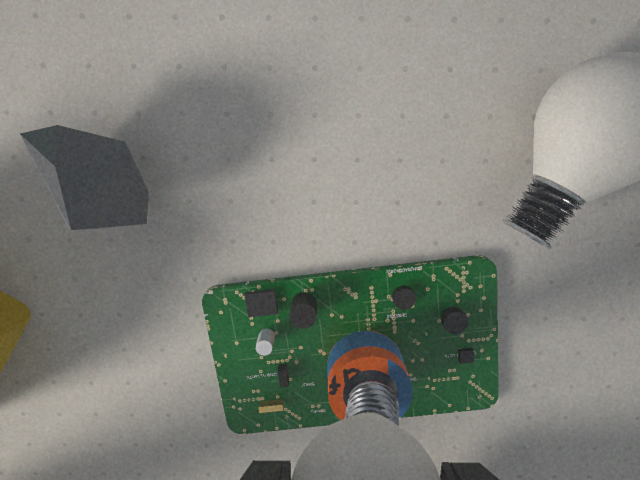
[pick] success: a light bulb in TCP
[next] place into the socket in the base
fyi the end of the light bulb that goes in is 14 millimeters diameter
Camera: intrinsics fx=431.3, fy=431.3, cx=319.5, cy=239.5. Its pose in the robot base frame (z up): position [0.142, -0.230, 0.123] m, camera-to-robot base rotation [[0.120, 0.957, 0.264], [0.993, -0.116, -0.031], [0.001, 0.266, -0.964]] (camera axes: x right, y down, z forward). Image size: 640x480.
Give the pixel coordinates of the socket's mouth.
(370, 394)
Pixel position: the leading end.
(373, 402)
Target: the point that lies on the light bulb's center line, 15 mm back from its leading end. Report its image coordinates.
(370, 440)
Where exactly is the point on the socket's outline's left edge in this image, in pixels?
(343, 398)
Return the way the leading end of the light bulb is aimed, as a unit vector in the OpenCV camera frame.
[0.16, -0.26, 0.95]
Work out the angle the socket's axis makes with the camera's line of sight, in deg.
36
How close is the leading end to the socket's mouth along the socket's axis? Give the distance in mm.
3 mm
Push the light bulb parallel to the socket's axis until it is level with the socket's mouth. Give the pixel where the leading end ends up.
(371, 396)
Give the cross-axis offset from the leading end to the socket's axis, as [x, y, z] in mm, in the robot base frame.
[-0.7, -0.4, 0.0]
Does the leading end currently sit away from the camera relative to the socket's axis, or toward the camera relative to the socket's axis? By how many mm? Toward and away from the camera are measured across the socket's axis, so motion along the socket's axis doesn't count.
1 mm away
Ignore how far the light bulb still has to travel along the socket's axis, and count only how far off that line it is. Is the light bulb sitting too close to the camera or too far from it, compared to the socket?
Too far
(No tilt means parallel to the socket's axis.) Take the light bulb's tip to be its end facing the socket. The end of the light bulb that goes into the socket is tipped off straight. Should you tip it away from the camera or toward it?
toward
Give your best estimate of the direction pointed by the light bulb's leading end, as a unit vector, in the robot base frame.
[0.02, 0.16, -0.99]
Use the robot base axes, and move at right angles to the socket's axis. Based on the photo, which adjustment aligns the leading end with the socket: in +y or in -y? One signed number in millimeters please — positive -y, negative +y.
0
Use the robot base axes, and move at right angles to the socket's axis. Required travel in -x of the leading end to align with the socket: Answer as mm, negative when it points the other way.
1
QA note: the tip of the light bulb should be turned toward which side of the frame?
Left
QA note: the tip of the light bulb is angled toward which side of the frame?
Right
